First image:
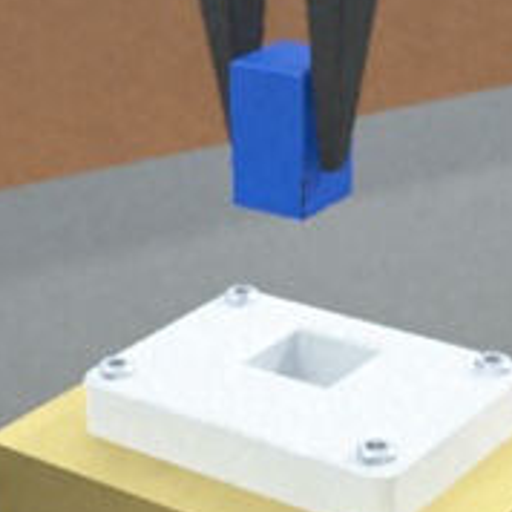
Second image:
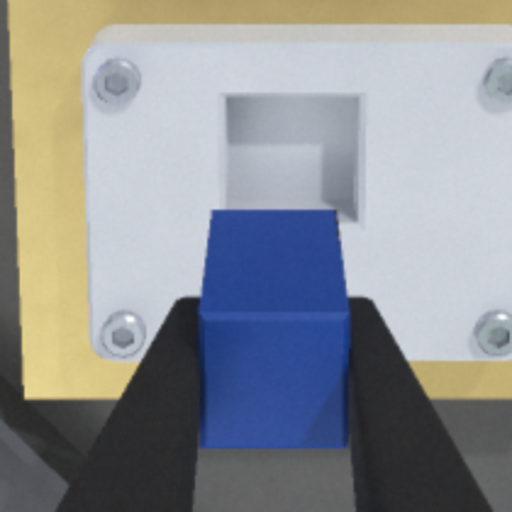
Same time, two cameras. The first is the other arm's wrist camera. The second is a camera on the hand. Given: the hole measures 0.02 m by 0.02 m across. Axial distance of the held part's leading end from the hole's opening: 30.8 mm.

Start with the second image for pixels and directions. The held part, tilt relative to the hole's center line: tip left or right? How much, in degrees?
0°
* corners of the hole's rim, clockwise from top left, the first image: [237, 360], [297, 323], [384, 347], [325, 386]
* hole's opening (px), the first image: [311, 353]
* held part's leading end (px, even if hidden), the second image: [274, 266]
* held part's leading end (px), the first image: [292, 201]
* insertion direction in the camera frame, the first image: [0.05, 0.88, 0.46]

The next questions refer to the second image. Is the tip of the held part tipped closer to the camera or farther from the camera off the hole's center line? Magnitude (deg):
0°
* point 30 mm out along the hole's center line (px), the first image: [311, 205]
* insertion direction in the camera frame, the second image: [0.00, -0.18, 0.98]
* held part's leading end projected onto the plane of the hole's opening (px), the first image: [293, 354]

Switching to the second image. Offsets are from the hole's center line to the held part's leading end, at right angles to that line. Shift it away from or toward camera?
Toward

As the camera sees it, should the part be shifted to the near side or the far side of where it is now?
the near side
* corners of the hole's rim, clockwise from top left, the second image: [224, 98], [359, 98], [358, 225], [225, 226]
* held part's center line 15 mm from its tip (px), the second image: [274, 325]
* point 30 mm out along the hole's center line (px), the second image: [296, 248]

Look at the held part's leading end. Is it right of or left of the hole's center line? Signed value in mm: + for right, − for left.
-3
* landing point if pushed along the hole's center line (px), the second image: [273, 175]
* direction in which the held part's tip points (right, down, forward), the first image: [0.06, 0.88, 0.47]
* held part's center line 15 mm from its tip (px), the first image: [291, 122]
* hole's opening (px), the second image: [292, 163]
